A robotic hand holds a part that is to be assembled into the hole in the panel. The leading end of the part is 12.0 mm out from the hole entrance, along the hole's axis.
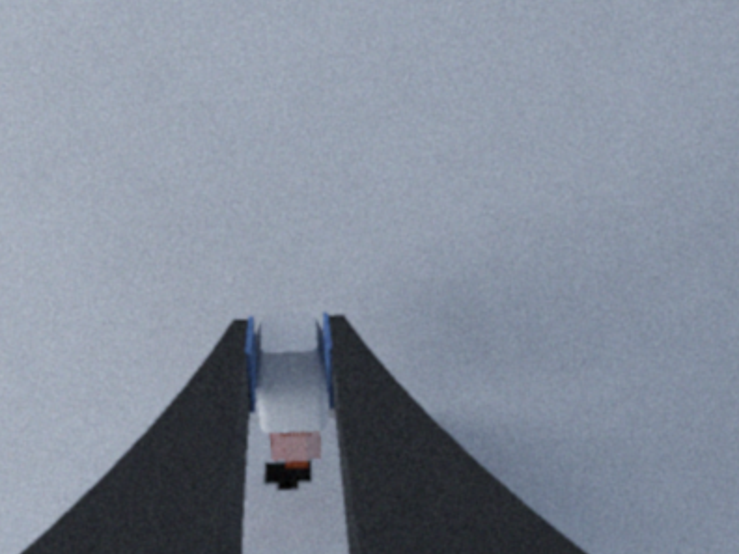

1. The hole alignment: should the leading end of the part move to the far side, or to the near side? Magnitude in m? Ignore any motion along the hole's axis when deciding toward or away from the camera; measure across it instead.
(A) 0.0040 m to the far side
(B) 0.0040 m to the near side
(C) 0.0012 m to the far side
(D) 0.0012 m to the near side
A
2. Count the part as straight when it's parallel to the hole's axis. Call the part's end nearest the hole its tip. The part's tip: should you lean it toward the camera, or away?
toward
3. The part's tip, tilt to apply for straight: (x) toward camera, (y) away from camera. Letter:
x
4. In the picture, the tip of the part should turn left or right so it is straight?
right
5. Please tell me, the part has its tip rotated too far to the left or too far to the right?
Too far to the left.
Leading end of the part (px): (296, 448)
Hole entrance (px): (288, 472)
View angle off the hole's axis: 42 degrees
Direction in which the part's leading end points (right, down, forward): [0.06, 0.79, 0.61]
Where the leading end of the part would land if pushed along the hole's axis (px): (301, 482)
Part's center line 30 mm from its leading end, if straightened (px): (281, 353)
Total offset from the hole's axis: 0.0049 m
